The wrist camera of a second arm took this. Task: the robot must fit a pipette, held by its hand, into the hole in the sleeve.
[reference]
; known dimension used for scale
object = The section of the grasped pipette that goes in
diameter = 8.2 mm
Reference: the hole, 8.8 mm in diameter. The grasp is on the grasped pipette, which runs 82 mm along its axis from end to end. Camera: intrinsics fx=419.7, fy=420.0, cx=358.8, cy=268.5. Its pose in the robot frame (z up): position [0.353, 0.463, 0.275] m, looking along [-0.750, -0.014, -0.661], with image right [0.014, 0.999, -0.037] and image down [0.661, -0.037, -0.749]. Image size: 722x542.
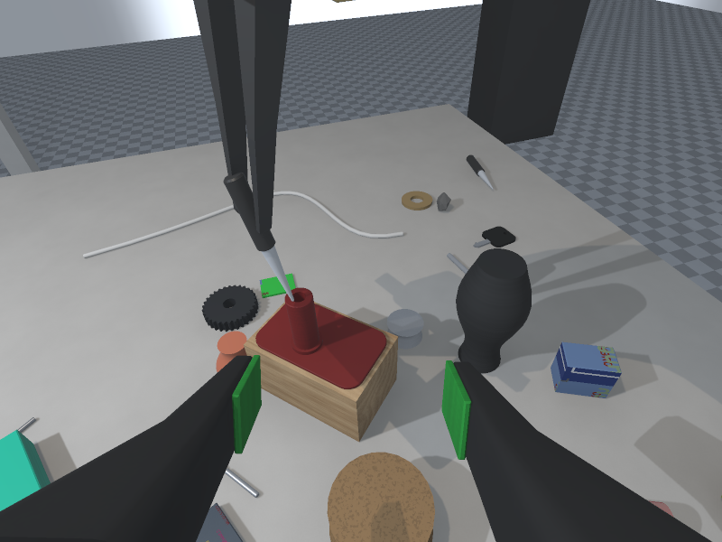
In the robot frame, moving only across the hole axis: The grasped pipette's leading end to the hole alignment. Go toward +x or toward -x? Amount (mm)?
3.1 mm -x
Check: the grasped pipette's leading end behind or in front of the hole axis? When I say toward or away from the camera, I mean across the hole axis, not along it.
in front
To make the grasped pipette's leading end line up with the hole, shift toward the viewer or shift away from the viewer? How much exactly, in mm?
2.3 mm away
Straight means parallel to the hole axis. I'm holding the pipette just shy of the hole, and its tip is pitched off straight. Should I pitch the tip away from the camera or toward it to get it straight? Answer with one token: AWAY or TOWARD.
AWAY
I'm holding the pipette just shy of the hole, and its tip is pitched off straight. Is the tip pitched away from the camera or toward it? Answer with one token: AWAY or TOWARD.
TOWARD
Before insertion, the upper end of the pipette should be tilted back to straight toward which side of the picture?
Right
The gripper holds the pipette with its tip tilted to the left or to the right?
The tip is tilted to the right.
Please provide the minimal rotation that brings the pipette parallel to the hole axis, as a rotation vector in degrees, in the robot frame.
[-14, 7, 0]
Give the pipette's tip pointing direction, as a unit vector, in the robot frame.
[0.11, 0.24, -0.96]
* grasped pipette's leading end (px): [293, 300]
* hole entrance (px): [298, 297]
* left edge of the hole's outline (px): [291, 298]
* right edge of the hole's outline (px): [305, 295]
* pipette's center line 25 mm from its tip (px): [277, 267]
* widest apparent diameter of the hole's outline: 15 px
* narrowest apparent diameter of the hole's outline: 10 px
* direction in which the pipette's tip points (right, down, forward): [0.28, 0.79, 0.55]
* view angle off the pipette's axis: 56°
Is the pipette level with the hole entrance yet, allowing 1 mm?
yes
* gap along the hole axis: 0.4 mm
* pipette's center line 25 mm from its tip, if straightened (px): [286, 269]
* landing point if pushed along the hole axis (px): [293, 300]
